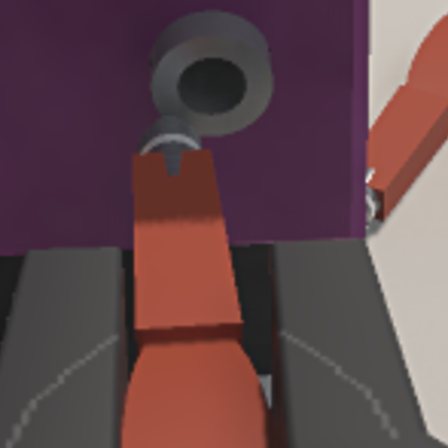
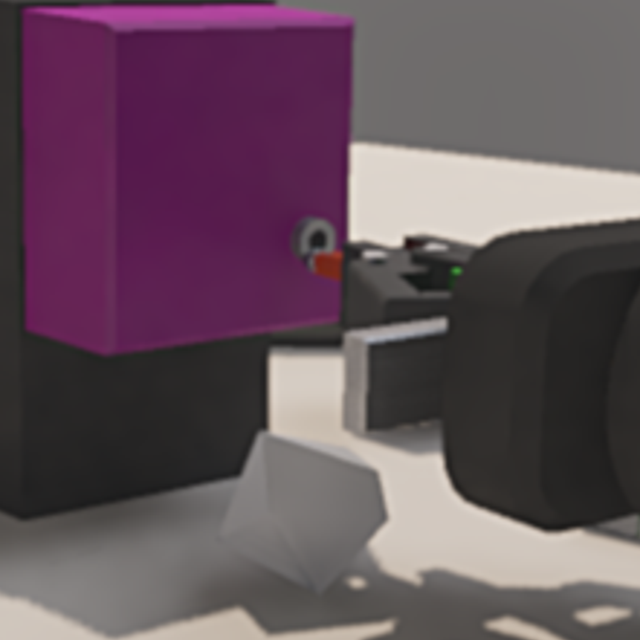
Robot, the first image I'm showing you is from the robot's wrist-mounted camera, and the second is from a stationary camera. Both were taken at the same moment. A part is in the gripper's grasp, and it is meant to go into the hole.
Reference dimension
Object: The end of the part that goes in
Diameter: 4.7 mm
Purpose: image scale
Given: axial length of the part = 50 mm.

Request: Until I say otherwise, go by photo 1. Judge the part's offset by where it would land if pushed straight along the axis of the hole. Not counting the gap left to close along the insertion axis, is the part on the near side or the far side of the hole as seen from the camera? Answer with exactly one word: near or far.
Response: far

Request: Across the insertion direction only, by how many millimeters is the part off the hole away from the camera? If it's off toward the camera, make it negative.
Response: +3.2 mm

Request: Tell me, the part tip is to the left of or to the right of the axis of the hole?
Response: left

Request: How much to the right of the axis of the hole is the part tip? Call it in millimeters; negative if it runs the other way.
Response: -3.6

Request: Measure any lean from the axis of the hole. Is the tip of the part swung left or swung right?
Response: It's swung left.

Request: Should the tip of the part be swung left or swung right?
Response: It should be swung right.
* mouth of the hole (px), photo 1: (212, 86)
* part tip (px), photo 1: (168, 130)
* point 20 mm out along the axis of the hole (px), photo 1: (226, 261)
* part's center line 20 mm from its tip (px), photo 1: (185, 306)
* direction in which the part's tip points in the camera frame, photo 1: [-0.07, -0.43, 0.90]
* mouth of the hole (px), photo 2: (318, 241)
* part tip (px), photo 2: (307, 258)
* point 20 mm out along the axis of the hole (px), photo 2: (379, 256)
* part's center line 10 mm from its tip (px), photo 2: (338, 265)
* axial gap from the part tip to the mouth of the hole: 0.9 mm
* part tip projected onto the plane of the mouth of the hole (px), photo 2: (304, 258)
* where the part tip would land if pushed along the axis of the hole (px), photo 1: (167, 123)

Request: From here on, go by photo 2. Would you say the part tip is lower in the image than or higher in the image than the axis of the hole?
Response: lower

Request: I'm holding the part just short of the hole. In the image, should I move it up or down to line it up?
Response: up

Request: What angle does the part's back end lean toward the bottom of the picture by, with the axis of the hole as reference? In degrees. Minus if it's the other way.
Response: -1

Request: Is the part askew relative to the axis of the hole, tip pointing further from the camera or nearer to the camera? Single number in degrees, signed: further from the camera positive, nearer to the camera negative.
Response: -1

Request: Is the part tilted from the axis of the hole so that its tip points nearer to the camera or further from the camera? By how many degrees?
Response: 1° nearer
